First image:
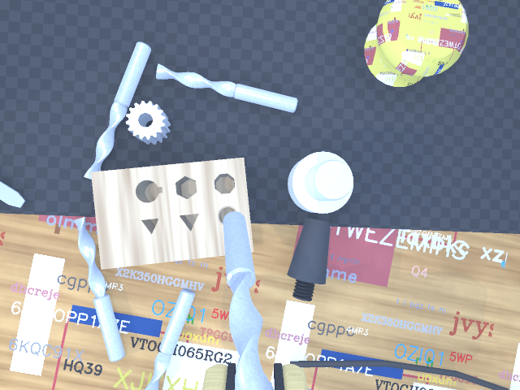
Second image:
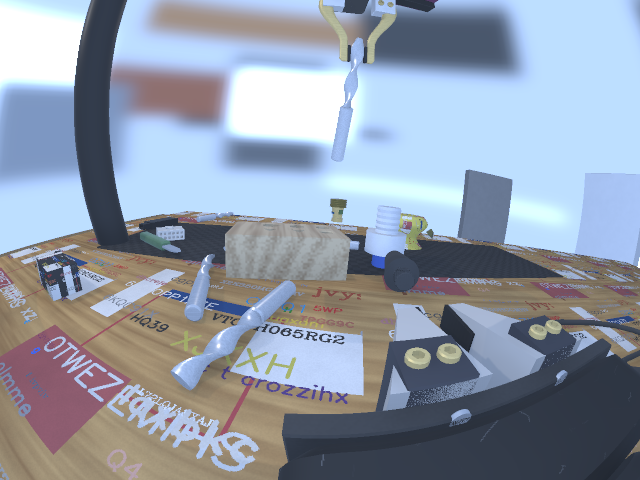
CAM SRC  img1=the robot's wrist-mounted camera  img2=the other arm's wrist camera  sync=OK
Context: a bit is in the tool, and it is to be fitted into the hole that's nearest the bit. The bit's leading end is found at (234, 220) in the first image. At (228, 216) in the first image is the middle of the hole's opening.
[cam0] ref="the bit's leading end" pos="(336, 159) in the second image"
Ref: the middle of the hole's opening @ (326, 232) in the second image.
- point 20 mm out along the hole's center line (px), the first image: (227, 217)
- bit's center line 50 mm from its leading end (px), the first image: (241, 280)
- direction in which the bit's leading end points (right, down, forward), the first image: [-0.11, -0.43, 0.89]
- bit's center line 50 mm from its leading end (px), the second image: (346, 107)
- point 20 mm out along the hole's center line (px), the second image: (328, 211)
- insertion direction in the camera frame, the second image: [-0.08, 0.97, 0.22]
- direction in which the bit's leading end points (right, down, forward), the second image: [-0.14, 0.77, 0.62]
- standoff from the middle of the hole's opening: 68.7 mm
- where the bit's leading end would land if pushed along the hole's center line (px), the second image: (330, 232)
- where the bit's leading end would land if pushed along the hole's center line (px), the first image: (233, 216)
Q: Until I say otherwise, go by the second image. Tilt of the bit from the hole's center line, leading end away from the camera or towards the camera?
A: away
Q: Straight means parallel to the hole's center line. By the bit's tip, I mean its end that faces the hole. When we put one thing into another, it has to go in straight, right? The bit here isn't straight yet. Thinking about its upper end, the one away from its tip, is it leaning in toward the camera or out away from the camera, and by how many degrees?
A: In toward the camera, 25 degrees.
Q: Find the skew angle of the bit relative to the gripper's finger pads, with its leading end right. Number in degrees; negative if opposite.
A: -6
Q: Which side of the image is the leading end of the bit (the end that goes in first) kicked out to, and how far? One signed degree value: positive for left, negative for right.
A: 6°
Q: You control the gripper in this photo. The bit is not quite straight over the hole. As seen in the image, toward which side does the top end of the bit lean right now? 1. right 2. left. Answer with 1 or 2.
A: 1
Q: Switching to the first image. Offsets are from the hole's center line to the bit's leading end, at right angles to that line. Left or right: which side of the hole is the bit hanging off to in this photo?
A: right
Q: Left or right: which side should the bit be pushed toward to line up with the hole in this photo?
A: left
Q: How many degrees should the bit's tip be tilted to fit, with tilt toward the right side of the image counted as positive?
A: 3°
